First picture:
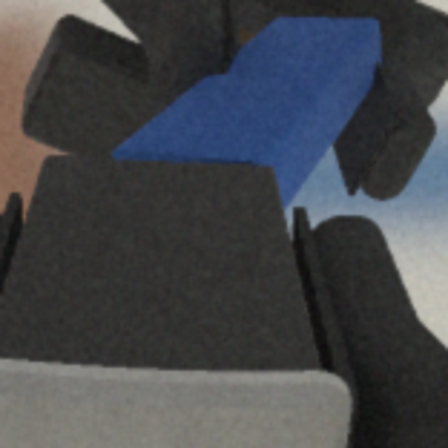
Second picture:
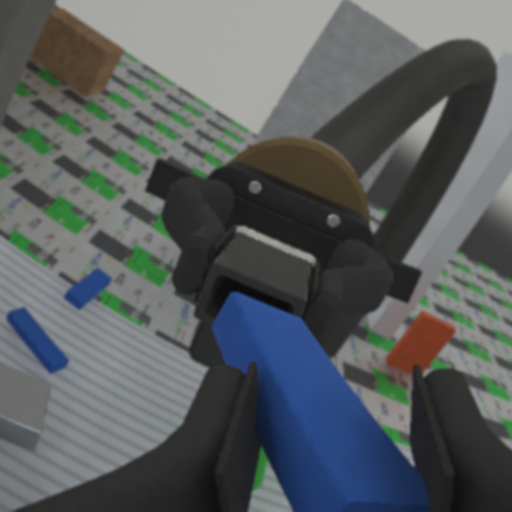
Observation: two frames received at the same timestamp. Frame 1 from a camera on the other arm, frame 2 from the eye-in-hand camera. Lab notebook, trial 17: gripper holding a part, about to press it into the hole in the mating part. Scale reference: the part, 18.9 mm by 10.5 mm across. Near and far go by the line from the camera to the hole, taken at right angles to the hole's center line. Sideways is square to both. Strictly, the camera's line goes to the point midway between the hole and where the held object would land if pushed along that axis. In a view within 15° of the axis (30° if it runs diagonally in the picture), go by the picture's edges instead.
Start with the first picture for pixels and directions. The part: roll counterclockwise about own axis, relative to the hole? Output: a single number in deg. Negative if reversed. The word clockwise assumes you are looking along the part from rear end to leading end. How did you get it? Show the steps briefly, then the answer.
Across its leading end, its midline runs from (115, 187) to (263, 203)
Matched to the hole, that would run from (114, 177) to (263, 213)
So it's rolled about 8° clockwise
Final answer: -8

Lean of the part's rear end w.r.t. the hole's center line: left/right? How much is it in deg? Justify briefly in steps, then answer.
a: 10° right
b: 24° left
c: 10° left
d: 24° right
Leading end at (186, 195)
50 mm back along its center line: (310, 64)
If it were straight, that would be at (184, 55)
The difference has a component of 124.4 px right
At about 6.07 px/mm, that's 124.4 / 6.07 = 20.5 mm
Its rear end leans asin(20.5 / 50) = 24° that way, so its leading end points left
Final answer: d

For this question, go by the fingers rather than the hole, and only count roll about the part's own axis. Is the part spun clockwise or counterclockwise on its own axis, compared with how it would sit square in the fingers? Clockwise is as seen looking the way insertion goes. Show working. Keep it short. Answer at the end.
Across its leading end, its midline runs from (115, 187) to (263, 203)
Square in the fingers, that would run from (120, 150) to (254, 240)
So it's rolled about 33° clockwise
Final answer: Clockwise

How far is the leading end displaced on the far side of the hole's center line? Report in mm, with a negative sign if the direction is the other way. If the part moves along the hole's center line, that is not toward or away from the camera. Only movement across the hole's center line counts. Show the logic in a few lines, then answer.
Leading end at (186, 195), hole at (157, 224)
Gap along the axis ≈ 9.6 mm
Pushed straight in, it lands at (187, 236)
Its miss has a component of 11.3 px to the far side
Scale that way ≈ 7.89 px/mm
Offset = 11.3 / 7.89 = 1.4 mm
Final answer: 1.4
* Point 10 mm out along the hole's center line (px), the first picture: (159, 182)
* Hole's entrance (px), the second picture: (248, 309)
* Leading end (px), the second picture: (257, 324)
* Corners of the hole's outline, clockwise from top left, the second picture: (217, 272), (295, 305), (279, 345), (202, 313)
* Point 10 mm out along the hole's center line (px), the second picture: (242, 324)
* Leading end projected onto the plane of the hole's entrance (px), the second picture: (263, 310)
